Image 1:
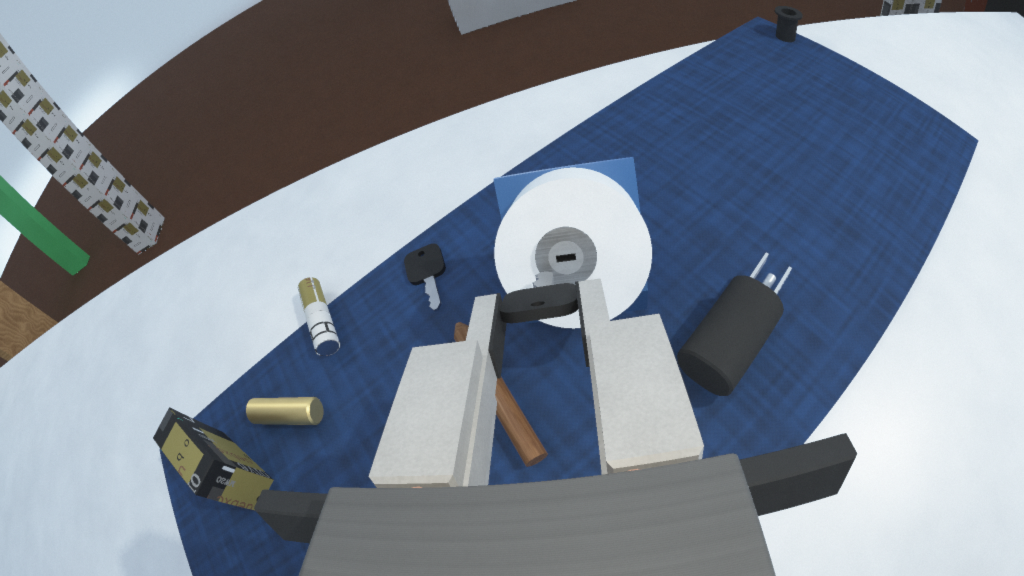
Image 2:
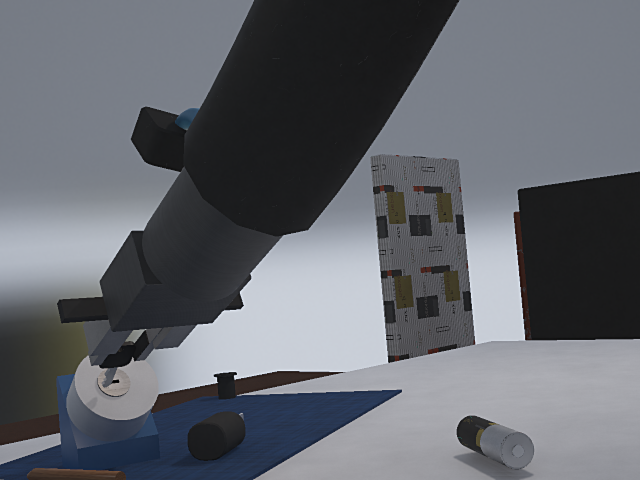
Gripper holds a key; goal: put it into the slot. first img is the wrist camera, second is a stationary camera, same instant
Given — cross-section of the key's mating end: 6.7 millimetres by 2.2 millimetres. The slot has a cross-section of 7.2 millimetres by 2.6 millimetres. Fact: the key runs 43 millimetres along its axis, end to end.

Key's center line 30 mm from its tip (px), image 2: (116, 357)
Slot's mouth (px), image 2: (114, 381)
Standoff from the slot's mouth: 3.0 mm
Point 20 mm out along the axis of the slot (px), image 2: (121, 365)
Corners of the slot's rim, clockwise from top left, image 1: (555, 255), (575, 253), (576, 259), (556, 262)
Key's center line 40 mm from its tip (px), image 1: (538, 310)
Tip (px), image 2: (104, 386)
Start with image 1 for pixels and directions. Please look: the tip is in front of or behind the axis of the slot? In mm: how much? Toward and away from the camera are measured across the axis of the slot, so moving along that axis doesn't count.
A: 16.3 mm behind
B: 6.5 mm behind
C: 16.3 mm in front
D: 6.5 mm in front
B
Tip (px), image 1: (543, 274)
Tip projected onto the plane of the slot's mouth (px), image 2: (103, 388)
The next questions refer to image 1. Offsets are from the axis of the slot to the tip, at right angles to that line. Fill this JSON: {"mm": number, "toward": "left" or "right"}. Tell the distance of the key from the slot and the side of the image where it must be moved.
{"mm": 7.0, "toward": "right"}
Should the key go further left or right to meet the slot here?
right
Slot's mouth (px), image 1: (565, 257)
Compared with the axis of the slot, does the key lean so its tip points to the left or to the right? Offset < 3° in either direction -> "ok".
ok
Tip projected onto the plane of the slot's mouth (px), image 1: (544, 271)
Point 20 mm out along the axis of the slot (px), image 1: (564, 277)
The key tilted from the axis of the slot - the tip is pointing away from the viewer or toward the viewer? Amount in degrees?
Away, 7°
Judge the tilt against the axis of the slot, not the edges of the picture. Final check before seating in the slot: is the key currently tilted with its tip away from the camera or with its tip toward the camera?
It is tilted with its tip 7° away from the camera.
